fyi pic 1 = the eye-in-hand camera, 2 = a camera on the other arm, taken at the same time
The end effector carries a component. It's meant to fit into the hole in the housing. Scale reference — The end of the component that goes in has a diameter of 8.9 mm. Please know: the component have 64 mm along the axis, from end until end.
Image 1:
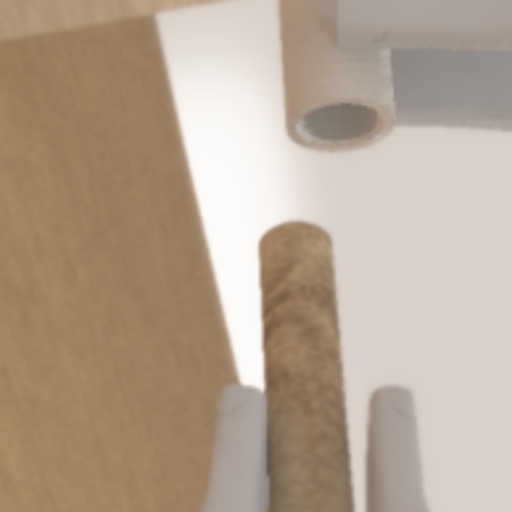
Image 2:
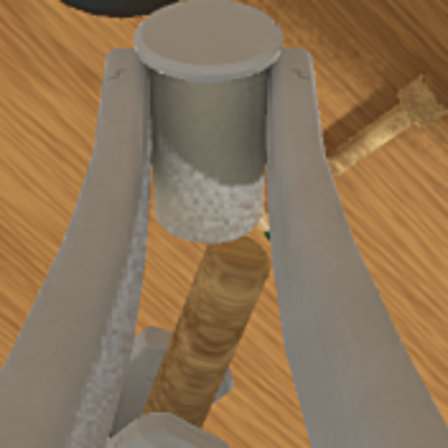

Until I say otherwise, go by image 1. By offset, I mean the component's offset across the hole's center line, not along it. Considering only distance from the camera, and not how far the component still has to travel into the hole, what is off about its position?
It is too far from the camera
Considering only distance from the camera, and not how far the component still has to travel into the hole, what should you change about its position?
Move it closer to the camera
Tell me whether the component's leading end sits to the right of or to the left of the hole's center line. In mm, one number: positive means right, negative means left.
-6.3
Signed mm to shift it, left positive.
-6.3 mm
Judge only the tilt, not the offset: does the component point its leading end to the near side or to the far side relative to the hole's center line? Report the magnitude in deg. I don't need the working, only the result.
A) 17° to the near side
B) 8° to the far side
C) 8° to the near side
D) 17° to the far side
D
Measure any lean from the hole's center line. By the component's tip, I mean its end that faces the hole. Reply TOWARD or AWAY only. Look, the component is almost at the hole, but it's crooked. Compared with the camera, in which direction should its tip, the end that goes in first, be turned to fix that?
TOWARD
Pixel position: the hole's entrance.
[340, 126]
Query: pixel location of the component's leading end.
[294, 239]
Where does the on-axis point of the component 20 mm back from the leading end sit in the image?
[303, 381]
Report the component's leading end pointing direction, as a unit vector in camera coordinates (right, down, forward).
[-0.06, -0.87, 0.49]
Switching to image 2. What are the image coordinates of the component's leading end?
[241, 251]
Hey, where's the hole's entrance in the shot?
[208, 207]
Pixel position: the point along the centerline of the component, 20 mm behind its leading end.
[198, 356]
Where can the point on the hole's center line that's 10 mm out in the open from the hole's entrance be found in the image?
[208, 270]
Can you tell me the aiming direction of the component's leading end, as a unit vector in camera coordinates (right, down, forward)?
[0.28, -0.81, -0.52]
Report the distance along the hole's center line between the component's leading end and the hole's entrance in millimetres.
12.2 mm
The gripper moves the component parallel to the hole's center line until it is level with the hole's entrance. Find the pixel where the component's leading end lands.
[242, 176]
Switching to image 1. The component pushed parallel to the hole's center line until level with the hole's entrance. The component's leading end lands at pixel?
[289, 146]
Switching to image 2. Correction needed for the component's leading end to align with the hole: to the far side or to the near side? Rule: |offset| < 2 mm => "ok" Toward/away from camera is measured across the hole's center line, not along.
near side
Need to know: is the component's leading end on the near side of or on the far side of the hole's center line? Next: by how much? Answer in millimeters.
6.2 mm to the far side
